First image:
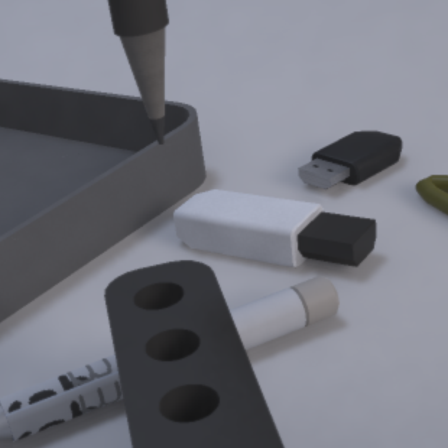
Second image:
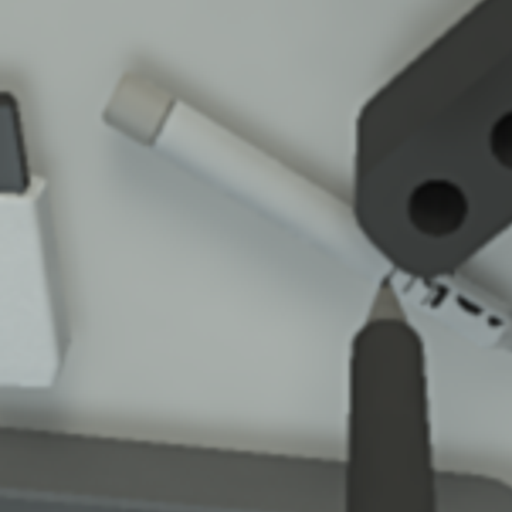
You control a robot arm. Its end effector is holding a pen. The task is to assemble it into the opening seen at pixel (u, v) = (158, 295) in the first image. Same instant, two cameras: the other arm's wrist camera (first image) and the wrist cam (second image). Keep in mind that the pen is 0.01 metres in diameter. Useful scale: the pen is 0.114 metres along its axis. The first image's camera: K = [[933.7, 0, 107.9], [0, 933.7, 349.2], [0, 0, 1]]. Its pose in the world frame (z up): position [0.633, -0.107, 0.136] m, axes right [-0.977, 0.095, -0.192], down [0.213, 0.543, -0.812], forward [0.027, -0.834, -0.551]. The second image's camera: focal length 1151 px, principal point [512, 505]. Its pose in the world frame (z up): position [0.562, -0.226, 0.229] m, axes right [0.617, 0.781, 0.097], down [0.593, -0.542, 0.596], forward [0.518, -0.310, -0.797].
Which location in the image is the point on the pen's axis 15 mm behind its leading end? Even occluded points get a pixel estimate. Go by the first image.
[148, 66]

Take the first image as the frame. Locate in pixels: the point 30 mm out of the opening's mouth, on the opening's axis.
[132, 158]

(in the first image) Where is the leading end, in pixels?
[161, 143]

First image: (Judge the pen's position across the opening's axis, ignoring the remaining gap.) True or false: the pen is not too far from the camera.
False

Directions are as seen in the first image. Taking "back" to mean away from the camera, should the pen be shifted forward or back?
forward

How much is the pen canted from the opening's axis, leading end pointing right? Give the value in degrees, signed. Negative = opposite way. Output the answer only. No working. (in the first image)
0

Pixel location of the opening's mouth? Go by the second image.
[437, 208]

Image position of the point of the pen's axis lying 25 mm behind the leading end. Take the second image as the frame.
[387, 361]

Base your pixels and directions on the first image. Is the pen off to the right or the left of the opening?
It's off to the right.

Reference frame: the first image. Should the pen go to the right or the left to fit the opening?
It should go to the left.

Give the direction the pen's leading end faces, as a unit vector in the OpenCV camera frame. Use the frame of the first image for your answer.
[0.19, 0.81, 0.55]

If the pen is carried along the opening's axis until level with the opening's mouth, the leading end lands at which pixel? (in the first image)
[183, 273]

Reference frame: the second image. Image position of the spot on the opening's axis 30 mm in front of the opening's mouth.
[446, 285]

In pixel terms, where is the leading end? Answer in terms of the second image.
[385, 279]

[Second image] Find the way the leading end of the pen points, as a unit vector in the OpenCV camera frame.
[-0.10, -0.60, 0.80]

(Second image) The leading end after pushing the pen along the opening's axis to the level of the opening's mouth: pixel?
[384, 205]
